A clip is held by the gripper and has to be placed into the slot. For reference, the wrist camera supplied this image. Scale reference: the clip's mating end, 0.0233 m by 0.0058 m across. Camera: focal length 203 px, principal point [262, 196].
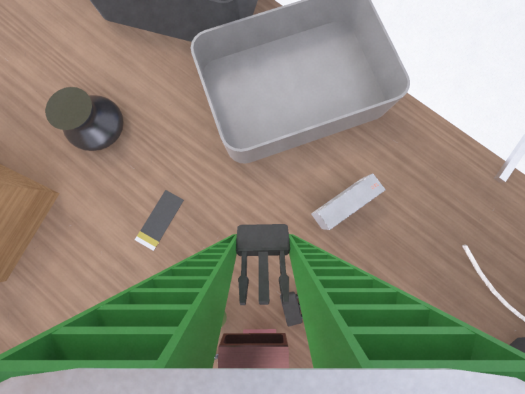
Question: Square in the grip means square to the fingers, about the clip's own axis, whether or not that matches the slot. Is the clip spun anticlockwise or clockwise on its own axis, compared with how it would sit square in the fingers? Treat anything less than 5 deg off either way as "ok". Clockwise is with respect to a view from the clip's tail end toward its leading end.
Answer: ok
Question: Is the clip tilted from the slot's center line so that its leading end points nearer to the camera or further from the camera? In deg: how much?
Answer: Nearer, 31 deg
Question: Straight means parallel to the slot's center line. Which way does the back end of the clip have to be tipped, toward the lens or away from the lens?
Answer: Toward the lens
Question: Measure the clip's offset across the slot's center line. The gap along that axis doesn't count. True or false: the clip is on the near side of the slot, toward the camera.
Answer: False
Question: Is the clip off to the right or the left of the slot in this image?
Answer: The right
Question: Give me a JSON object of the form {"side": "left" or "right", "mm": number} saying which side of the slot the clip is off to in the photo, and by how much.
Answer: {"side": "right", "mm": 4.4}
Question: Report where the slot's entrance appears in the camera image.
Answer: [253, 338]
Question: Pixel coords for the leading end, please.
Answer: [264, 303]
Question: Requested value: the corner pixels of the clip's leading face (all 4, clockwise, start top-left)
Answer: [239, 302], [288, 301], [287, 304], [240, 305]
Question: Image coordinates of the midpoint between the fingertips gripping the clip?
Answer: [262, 239]
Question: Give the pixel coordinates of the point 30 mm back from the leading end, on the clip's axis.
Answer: [262, 240]
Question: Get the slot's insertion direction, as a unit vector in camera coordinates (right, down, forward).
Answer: [0.01, 0.99, -0.13]
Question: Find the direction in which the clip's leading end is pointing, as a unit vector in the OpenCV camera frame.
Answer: [0.02, 0.78, -0.62]
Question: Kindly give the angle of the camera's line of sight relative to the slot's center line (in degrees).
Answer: 63 deg
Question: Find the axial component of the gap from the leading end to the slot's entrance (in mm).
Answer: 12.3 mm
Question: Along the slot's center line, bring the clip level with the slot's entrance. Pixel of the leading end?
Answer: [264, 334]
